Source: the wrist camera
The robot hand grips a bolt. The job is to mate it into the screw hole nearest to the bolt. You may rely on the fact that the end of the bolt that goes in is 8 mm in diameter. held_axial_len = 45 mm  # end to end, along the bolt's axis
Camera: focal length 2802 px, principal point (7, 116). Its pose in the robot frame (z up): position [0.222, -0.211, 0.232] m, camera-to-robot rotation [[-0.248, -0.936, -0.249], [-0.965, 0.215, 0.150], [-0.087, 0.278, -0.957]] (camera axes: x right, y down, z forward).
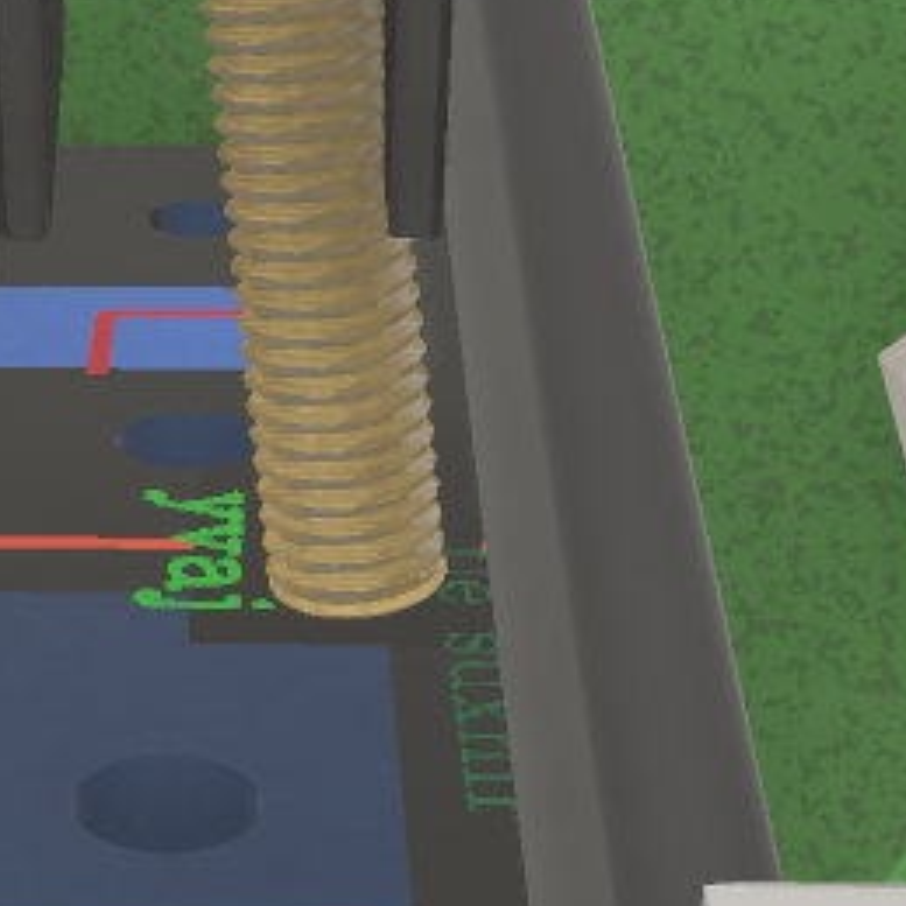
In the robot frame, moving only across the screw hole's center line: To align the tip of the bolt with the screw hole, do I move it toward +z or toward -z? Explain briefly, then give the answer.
Move to the right ≈ -8.3 mm, along [-0.22, -0.97, 0.00]
Move further from the camera ≈ -4.2 mm, along [0.00, 0.00, -1.00]
z: -8.3 × 0.0 + -4.2 × -1.0 = 4.2 mm
Answer: +z
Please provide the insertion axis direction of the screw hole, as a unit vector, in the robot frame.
[-0.97, 0.22, 0.00]
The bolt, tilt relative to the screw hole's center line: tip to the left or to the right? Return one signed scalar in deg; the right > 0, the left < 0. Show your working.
Tip at (357, 581)
20 mm back along its center line: (310, 146)
If it were straight, that would be at (361, 145)
The difference has a component of 50.5 px to the left
At about 23.94 px/mm, that's 50.5 / 23.94 = 2.1 mm
Its tail end leans asin(2.1 / 20) = 6° that way, so its tip points to the right
Answer: 6
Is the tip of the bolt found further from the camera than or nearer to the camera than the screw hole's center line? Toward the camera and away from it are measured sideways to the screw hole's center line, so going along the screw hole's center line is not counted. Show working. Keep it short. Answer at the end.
Tip at (357, 581), screw hole at (166, 802)
Gap along the axis ≈ 8.7 mm
Pushed straight in, it lands at (356, 758)
Its miss has a component of 47.5 px further from the camera
Scale that way ≈ 11.4 px/mm
Offset = 47.5 / 11.4 = 4.2 mm
Answer: Further
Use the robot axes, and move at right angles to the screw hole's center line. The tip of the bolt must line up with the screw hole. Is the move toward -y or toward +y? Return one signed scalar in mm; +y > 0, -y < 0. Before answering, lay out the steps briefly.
Move to the right ≈ -8.3 mm, along [-0.22, -0.97, 0.00]
Move further from the camera ≈ -4.2 mm, along [0.00, 0.00, -1.00]
y: -8.3 × -0.97 + -4.2 × 0.0 = 8.1 mm
Answer: 8.1
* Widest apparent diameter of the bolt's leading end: 174 px
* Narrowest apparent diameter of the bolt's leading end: 74 px
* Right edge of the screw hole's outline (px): (263, 804)
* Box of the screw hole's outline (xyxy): [71, 754, 262, 852]
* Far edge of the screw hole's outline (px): (169, 754)
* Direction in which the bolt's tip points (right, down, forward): [0.13, 0.96, 0.26]
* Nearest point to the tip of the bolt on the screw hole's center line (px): (164, 621)
